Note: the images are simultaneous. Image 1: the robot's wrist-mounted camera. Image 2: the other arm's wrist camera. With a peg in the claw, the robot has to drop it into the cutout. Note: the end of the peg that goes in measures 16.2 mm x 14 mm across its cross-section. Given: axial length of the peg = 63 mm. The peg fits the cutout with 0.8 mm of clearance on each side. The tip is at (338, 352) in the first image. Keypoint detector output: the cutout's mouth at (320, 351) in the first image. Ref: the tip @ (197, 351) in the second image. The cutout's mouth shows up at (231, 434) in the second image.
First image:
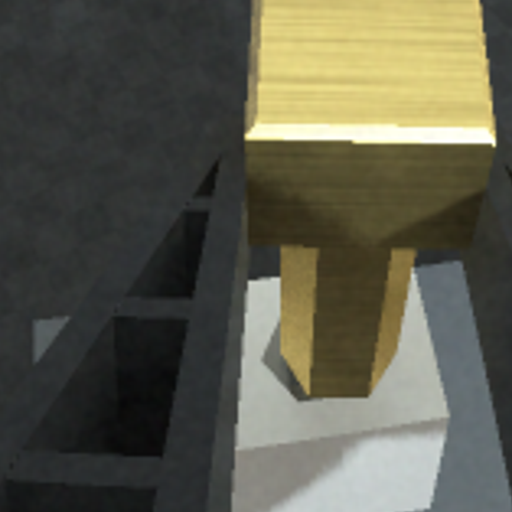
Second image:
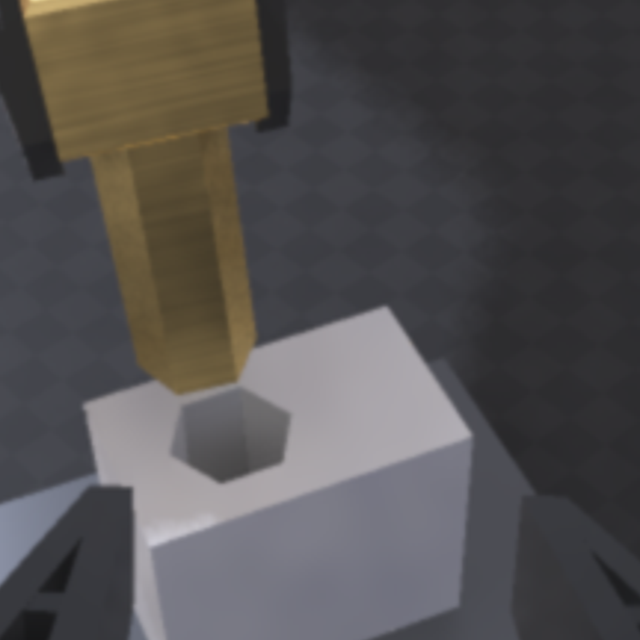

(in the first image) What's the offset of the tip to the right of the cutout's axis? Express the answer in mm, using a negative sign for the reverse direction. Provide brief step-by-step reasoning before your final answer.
Tip at (338, 352), cutout at (320, 351)
Gap along the axis ≈ 11.0 mm
Pushed straight in, it lands at (338, 386)
Its miss has a component of 17.5 px right
Scale that way ≈ 6.75 px/mm
Offset = 17.5 / 6.75 = 2.6 mm
So: +2.6
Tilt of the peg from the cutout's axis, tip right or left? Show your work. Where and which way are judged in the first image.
Tip at (338, 352)
50 mm back along its center line: (360, 128)
If it were straight, that would be at (338, 130)
The difference has a component of 22.5 px right
At about 9.65 px/mm, that's 22.5 / 9.65 = 2.3 mm
Its rear end leans asin(2.3 / 50) = 3° that way, so its tip points left
So: Left
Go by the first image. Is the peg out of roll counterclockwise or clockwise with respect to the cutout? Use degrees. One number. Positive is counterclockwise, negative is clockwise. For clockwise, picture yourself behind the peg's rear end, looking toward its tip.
-10
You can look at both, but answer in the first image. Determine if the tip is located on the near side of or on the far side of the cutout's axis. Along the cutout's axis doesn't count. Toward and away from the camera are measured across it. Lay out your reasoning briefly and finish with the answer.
The first image: tip at (338, 352), cutout at (320, 351)
The second image: tip at (197, 351), cutout at (231, 434)
Let g be the gap along the axis, d the offset away from the first image's camera, and s the offset to the right in the first image
s ≈ 2.6 mm
In the first image it looks -0.2 mm out along the axis: 0.46 g + 0.89 d - 0.01 s = -0.2
In the second image it looks 11.4 mm out along the axis: 0.66 g - 0.74 d - 0.1 s = 11.4
Solving: g = 11.0 mm, d = -5.9 mm
So: Near side
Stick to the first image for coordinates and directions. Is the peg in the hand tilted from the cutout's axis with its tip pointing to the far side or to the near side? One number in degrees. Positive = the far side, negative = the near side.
0
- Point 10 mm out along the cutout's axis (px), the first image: (319, 319)
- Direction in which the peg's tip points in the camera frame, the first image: [-0.03, 0.62, 0.79]
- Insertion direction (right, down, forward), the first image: [0.02, 0.61, 0.79]
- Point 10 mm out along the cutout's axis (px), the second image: (226, 384)
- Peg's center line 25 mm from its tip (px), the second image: (171, 209)
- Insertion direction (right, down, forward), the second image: [0.04, 0.62, 0.78]
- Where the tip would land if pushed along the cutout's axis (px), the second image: (203, 407)
